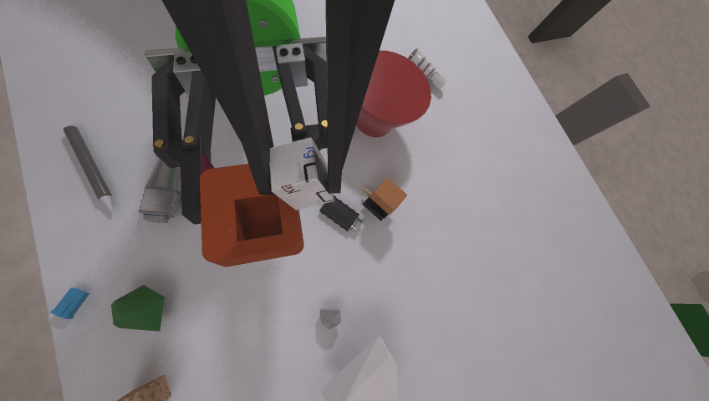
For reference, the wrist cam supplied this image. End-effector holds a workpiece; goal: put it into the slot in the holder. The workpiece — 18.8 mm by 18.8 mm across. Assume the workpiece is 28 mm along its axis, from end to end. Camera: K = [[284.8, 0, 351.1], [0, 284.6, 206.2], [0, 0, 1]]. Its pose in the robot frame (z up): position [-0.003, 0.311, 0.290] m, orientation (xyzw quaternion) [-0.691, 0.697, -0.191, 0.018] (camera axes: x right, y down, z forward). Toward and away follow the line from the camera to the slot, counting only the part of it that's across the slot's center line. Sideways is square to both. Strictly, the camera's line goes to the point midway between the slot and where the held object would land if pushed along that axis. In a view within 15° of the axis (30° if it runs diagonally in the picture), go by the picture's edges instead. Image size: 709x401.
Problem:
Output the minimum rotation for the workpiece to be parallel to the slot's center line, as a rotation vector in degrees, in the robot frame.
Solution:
[14, 1, -1]
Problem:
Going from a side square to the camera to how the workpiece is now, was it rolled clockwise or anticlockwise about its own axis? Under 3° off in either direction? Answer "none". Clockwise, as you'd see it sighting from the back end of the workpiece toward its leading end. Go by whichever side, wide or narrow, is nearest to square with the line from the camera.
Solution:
Clockwise
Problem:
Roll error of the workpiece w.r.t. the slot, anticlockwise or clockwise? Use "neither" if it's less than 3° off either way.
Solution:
neither
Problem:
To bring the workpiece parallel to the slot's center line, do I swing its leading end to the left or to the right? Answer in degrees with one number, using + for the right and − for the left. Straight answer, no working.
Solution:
-14
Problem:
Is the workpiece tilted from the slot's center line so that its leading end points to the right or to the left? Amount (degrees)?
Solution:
14° right
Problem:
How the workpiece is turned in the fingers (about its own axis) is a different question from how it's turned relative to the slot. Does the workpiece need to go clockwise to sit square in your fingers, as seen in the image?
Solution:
Yes
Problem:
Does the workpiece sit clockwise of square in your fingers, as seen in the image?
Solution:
No
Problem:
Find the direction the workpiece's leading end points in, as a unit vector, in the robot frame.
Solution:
[-0.01, -0.40, -0.92]
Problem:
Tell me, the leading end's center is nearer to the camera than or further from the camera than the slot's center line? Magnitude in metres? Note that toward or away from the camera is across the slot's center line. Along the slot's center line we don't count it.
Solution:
0.0015 m further
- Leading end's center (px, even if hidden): x=312, y=187
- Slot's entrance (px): x=258, y=216
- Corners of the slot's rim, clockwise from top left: x=234, y=199, x=277, y=193, x=282, y=234, x=237, y=241
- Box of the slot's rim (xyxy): [234, 193, 282, 241]
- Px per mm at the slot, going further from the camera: 2.0
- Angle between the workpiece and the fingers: 26°
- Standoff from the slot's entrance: 0.0048 m
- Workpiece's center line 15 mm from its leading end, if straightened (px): x=310, y=174
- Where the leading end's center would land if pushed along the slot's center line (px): x=313, y=191
